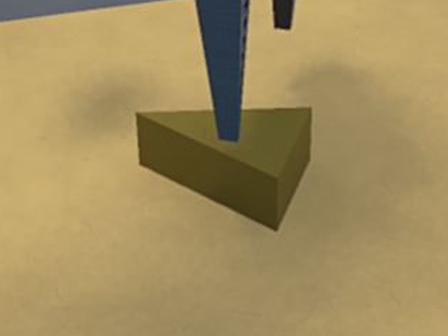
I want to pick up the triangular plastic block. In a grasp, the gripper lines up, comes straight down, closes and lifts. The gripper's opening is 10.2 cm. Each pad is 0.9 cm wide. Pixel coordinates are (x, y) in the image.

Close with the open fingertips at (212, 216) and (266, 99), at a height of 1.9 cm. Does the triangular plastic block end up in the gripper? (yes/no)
yes
